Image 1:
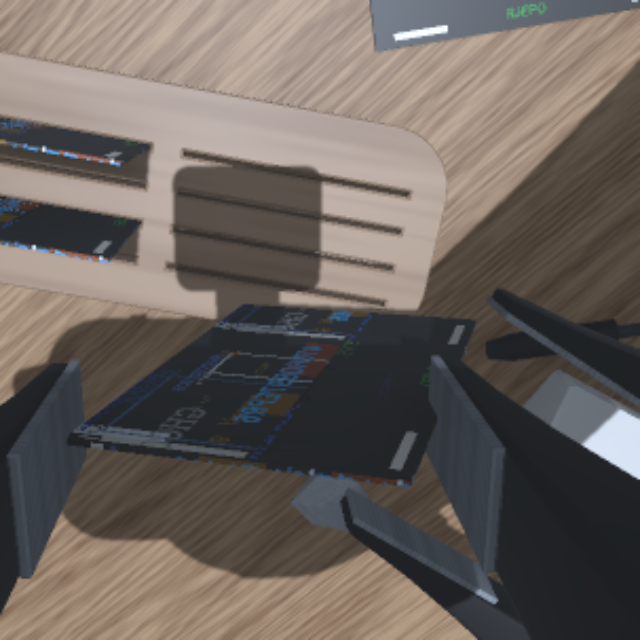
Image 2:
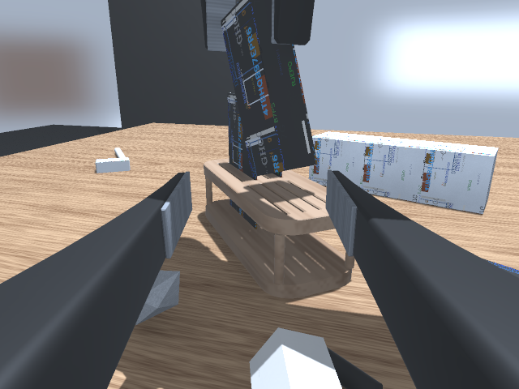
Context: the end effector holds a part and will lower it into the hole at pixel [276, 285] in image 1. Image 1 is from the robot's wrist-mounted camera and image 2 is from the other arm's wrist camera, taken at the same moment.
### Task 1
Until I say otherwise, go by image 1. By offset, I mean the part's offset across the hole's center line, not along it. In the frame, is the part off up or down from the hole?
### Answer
down

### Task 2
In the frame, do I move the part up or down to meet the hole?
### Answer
up

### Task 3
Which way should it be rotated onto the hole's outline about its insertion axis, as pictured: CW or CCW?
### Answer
CW

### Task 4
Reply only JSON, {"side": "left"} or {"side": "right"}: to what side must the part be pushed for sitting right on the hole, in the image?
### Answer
{"side": "left"}

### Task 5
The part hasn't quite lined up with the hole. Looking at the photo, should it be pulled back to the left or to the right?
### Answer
It should be pulled back to the left.

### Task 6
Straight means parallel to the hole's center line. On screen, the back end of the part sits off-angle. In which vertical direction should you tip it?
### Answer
Up

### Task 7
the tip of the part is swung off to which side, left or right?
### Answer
right

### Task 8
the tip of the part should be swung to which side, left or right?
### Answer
left
